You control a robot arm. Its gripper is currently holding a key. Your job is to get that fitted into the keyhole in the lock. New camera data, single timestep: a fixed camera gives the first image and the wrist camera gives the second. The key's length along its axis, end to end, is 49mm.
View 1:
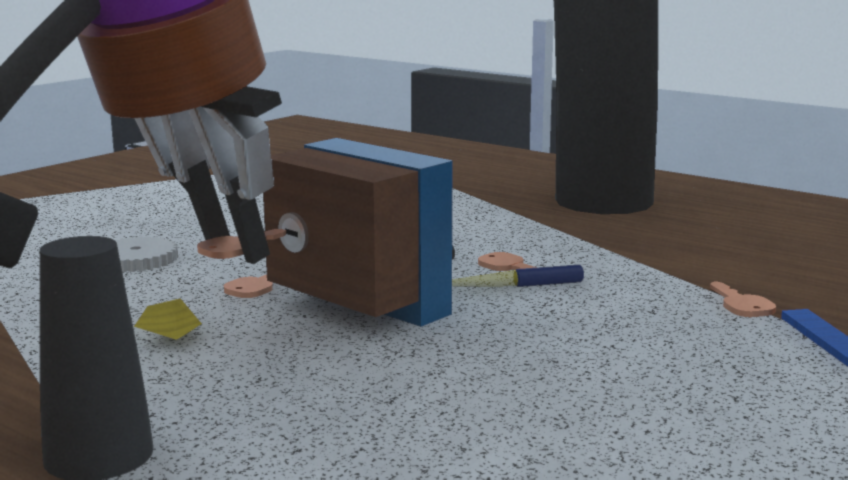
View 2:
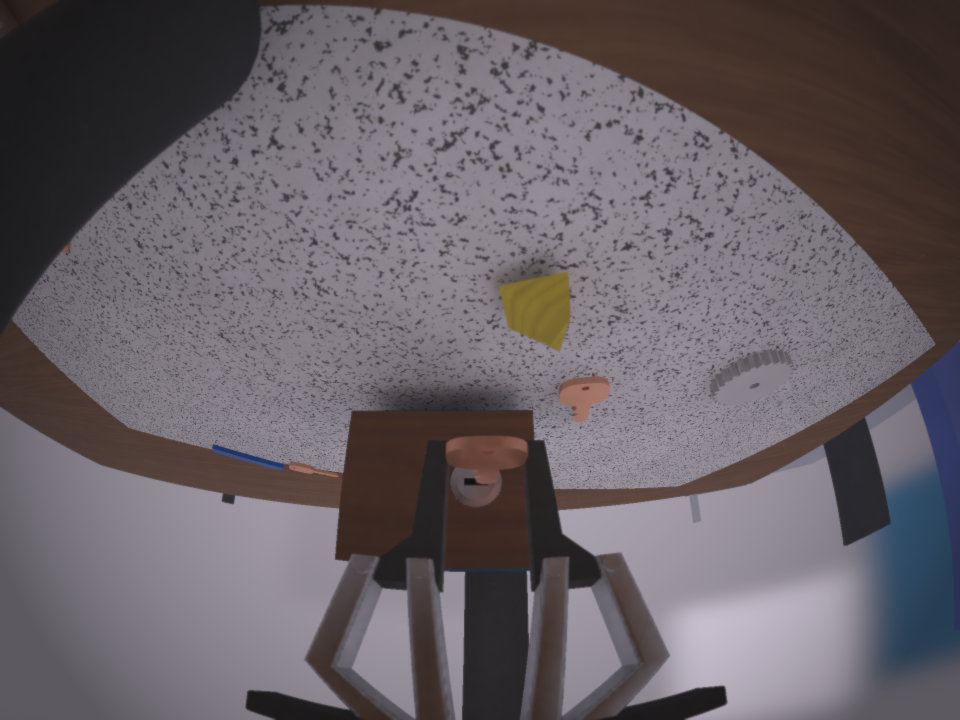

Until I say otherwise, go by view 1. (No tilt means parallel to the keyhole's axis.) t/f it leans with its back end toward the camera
false
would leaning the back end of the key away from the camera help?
no
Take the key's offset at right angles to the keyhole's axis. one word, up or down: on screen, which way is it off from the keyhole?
up
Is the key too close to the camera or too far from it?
Too far
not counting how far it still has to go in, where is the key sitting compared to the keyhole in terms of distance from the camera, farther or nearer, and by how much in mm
farther, 3.3 mm
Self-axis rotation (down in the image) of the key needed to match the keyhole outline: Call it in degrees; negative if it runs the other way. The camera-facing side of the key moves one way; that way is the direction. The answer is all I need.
0
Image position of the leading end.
(284, 231)
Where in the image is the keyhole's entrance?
(291, 232)
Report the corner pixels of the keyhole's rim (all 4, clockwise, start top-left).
(285, 228), (297, 231), (298, 237), (285, 233)
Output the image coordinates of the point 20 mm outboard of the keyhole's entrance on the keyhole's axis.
(261, 241)
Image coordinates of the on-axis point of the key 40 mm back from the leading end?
(220, 248)
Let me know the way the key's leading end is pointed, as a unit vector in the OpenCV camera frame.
[0.69, -0.21, 0.69]
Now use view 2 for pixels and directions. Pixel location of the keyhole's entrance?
(476, 481)
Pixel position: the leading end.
(485, 481)
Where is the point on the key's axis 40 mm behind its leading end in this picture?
(486, 451)
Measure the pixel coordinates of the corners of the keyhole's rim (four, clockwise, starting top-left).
(463, 477), (488, 477), (488, 485), (463, 485)
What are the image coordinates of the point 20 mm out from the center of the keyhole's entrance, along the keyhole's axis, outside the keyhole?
(473, 469)
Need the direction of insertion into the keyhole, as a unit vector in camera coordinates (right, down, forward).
[0.03, 0.52, 0.86]
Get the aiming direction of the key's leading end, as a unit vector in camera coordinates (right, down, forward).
[0.00, 0.52, 0.86]
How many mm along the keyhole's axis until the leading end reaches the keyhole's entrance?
1.6 mm
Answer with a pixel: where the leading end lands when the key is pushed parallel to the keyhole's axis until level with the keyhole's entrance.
(485, 482)
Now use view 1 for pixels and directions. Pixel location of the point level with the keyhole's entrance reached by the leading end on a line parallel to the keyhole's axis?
(286, 231)
